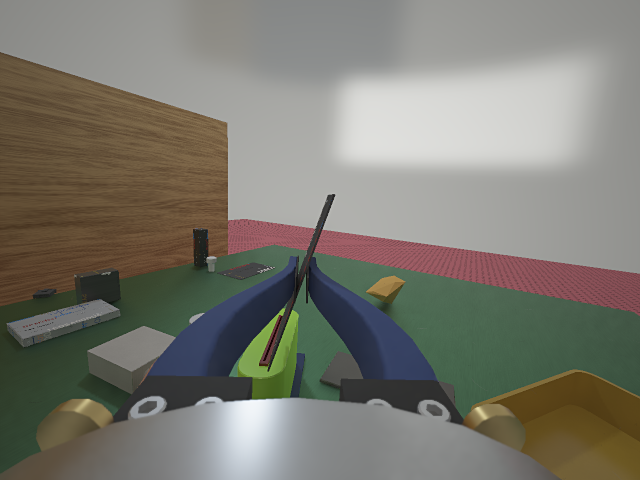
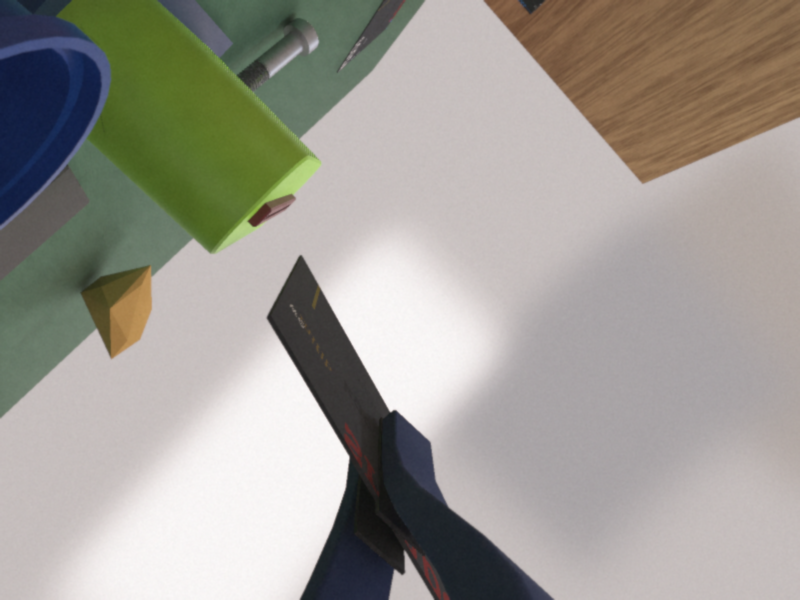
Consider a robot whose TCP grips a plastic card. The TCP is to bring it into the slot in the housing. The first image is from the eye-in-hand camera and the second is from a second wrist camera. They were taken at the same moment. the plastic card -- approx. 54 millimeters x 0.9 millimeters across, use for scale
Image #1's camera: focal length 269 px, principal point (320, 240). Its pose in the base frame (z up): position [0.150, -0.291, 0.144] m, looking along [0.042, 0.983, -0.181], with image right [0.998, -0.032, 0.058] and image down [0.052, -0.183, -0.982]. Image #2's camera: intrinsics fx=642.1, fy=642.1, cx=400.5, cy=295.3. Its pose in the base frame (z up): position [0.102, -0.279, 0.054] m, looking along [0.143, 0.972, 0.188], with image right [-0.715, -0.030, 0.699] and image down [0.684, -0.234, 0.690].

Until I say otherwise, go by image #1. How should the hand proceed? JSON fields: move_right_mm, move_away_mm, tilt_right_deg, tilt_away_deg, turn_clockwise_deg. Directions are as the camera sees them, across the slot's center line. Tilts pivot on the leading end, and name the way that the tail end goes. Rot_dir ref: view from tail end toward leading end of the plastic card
{"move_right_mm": -1.3, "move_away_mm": 25.5, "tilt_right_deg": -17, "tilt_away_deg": 1, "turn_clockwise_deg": 3}

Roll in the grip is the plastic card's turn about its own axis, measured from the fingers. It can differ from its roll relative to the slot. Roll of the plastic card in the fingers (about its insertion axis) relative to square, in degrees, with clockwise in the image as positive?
2°

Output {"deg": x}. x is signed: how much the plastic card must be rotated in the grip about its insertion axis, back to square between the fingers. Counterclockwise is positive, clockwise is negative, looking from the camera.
{"deg": 2}
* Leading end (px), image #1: (276, 340)
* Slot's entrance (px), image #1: (274, 335)
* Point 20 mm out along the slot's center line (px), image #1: (275, 306)
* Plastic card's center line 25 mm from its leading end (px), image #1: (291, 300)
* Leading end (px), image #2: (287, 279)
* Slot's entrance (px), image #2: (279, 210)
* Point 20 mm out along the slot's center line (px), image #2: (341, 270)
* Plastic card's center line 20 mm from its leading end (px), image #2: (335, 362)
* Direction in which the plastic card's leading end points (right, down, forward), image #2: [-0.46, -0.86, -0.24]
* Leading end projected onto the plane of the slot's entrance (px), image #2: (245, 239)
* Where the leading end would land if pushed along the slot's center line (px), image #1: (275, 358)

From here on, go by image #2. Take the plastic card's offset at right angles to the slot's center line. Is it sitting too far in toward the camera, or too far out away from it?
Too far in toward the camera
